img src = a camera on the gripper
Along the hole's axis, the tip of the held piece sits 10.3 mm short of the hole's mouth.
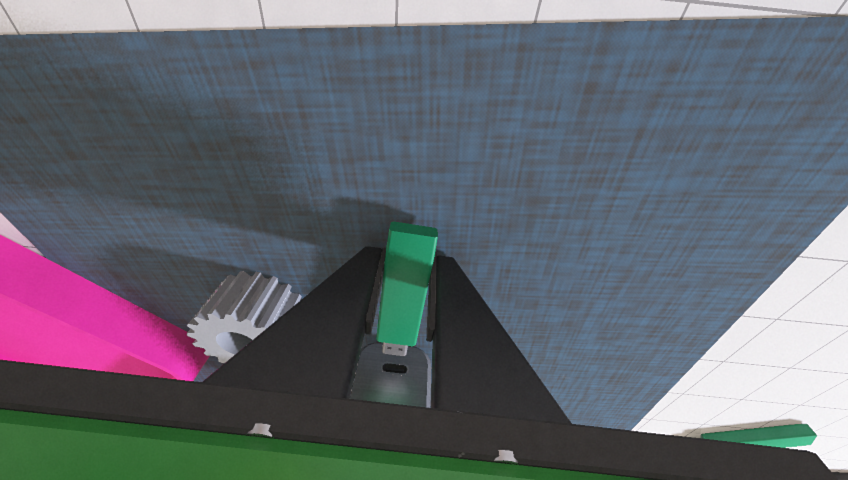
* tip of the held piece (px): [394, 352]
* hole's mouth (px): [394, 368]
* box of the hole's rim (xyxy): [382, 363, 407, 373]
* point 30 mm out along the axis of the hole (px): [401, 315]
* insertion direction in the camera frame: [-0.12, 0.79, 0.60]
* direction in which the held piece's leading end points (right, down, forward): [-0.15, 0.86, 0.49]
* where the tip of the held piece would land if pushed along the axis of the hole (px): [392, 368]
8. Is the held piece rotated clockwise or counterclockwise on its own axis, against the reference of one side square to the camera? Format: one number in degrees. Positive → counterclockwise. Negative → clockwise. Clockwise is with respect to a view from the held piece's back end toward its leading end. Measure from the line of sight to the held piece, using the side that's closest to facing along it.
1
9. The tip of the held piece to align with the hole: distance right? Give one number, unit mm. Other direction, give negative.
1
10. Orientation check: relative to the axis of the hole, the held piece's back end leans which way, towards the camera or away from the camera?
away
